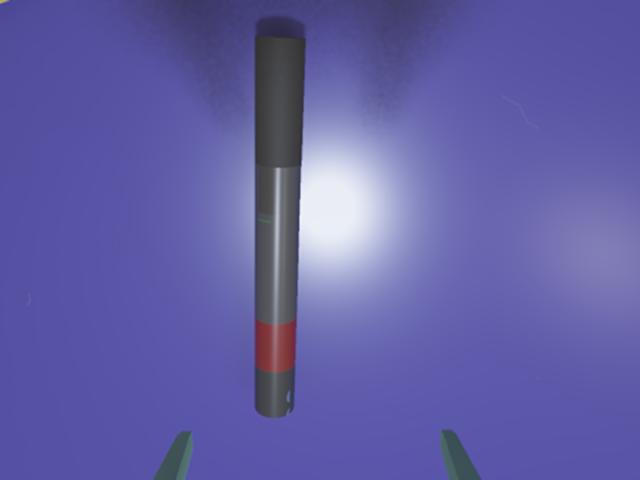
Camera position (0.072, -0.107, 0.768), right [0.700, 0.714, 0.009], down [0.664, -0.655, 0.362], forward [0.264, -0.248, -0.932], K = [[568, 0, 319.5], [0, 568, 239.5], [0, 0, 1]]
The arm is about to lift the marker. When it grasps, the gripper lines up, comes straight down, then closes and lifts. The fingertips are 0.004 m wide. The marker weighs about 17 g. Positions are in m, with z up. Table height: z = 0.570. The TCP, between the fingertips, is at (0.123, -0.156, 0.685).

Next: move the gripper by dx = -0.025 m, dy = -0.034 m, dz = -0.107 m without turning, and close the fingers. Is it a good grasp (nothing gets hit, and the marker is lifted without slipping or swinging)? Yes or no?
No

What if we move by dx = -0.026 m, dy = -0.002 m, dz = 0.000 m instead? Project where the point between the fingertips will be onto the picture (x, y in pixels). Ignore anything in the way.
(201, 359)

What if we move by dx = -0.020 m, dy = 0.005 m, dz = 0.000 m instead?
(253, 354)
